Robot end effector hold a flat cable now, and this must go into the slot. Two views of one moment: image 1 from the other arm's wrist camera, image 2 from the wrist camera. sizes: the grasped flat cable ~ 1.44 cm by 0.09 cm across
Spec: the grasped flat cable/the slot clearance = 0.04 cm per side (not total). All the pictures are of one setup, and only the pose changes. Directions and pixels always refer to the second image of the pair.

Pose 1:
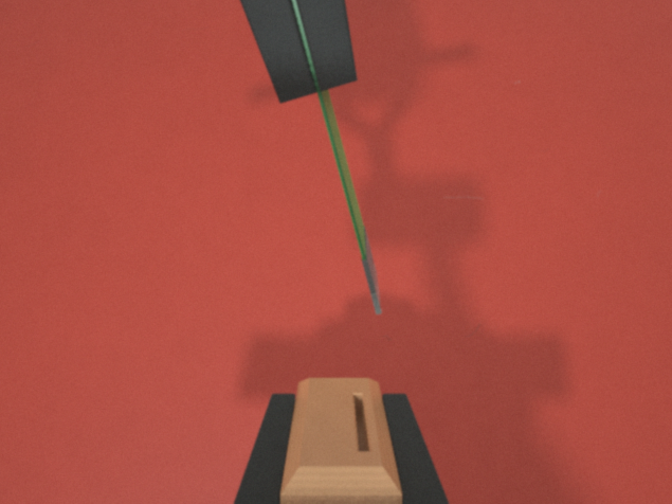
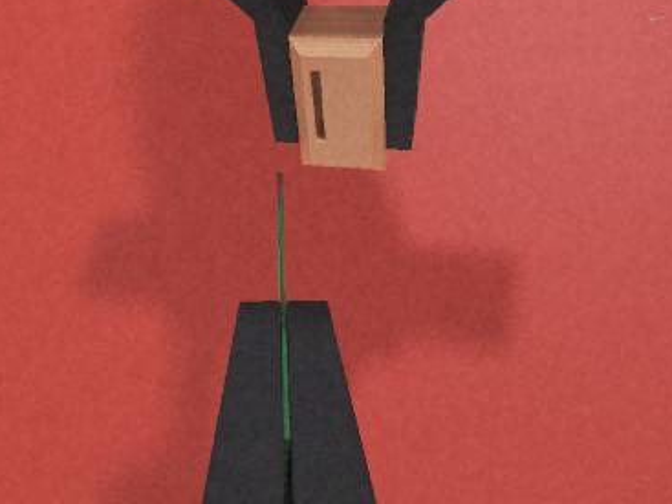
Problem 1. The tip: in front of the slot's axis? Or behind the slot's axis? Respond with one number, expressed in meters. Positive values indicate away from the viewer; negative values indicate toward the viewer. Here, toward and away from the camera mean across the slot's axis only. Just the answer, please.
0.0080
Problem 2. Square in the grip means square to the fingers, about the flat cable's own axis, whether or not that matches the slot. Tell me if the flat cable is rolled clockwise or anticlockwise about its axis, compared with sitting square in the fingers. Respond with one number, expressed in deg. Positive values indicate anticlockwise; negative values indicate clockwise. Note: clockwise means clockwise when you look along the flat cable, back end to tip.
0
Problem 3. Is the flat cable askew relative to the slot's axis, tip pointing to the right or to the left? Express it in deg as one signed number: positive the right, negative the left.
-11
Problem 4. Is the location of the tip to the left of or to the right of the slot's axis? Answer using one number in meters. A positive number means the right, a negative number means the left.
-0.0003

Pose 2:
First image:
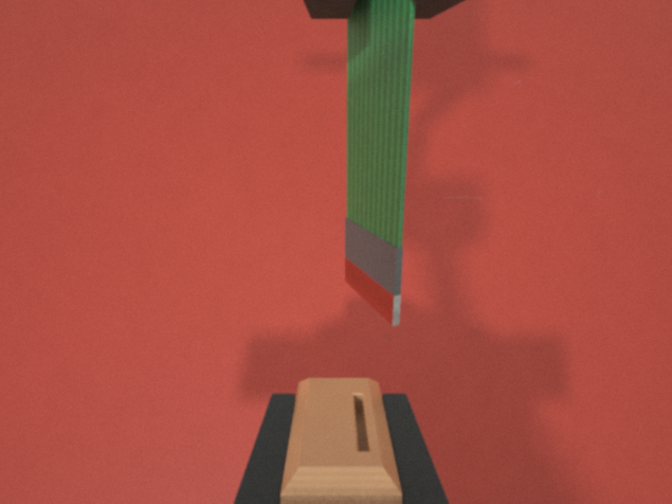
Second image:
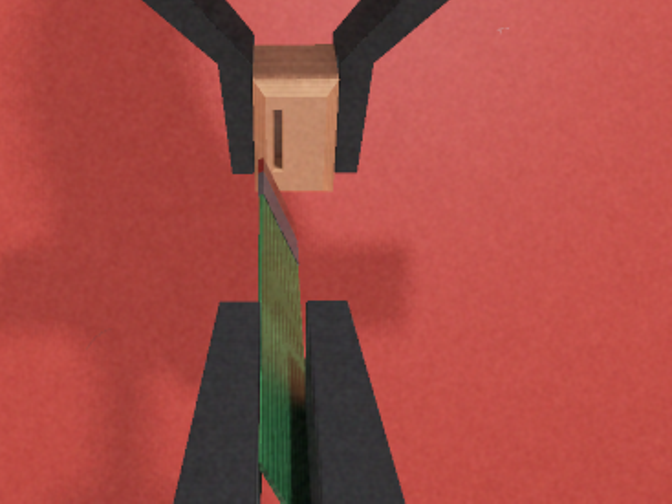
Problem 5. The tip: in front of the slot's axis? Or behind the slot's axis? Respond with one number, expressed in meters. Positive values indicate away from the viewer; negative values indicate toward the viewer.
-0.0081
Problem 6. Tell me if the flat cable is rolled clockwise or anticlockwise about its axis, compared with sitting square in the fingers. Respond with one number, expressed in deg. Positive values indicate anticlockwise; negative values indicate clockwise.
22
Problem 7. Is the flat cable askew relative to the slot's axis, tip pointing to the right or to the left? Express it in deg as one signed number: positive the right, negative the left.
-1
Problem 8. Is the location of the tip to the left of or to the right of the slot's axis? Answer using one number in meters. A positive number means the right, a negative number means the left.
-0.0001

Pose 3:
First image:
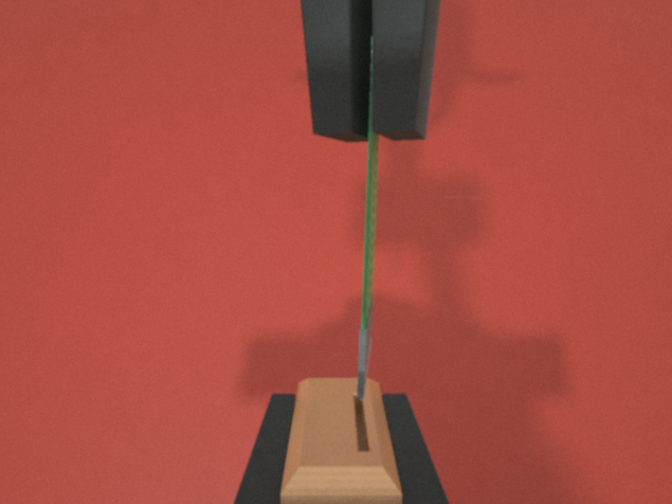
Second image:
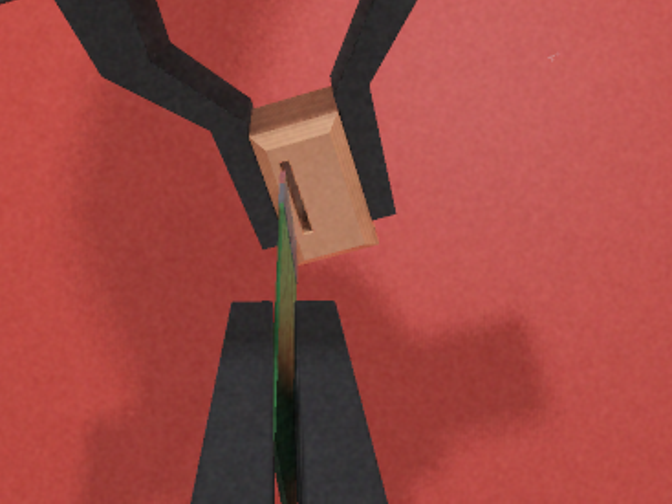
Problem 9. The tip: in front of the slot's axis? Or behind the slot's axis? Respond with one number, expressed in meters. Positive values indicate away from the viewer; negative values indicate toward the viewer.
-0.0044
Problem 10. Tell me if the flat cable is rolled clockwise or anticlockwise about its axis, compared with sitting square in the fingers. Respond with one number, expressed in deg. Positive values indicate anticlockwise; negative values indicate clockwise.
8
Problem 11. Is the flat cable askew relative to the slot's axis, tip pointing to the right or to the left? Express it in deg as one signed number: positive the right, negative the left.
1
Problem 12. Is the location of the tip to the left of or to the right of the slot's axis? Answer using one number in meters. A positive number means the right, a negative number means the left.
-0.0014
